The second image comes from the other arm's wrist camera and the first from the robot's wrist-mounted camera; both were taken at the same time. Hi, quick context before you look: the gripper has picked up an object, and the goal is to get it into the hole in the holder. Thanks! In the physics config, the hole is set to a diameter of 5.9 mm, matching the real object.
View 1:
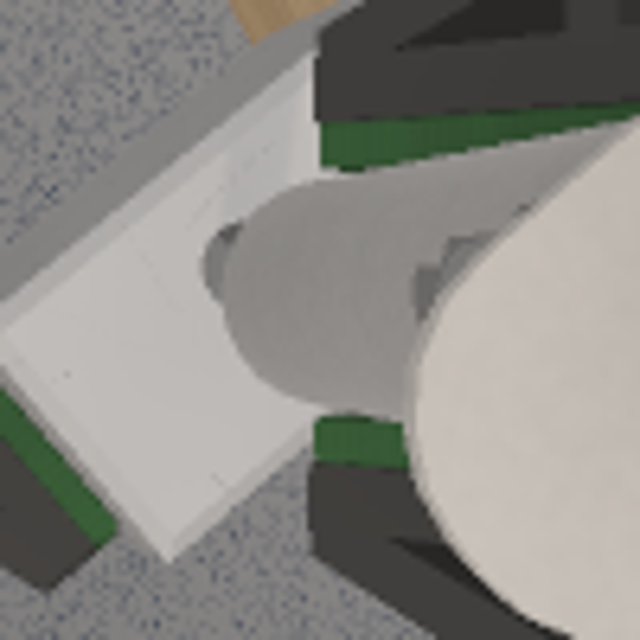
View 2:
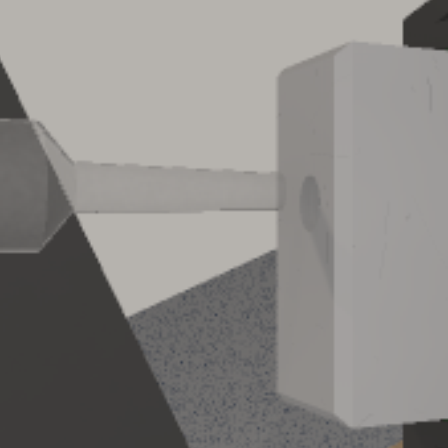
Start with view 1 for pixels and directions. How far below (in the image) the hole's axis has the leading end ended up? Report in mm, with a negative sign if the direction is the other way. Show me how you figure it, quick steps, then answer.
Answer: Leading end at (251, 291), hole at (247, 266)
Gap along the axis ≈ 2.9 mm
Pushed straight in, it lands at (243, 291)
Its miss has a component of 24.6 px toward the bottom of the picture
Scale that way ≈ 15.5 px/mm
Offset = 24.6 / 15.5 = 1.6 mm
Answer: +1.6
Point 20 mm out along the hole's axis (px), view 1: (313, 264)
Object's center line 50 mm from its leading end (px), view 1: (465, 294)
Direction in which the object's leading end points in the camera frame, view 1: [-0.27, 0.02, 0.96]
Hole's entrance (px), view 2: (309, 203)
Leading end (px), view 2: (280, 191)
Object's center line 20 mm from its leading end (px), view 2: (77, 187)
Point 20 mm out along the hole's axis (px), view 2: (111, 200)
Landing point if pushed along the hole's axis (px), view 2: (306, 192)
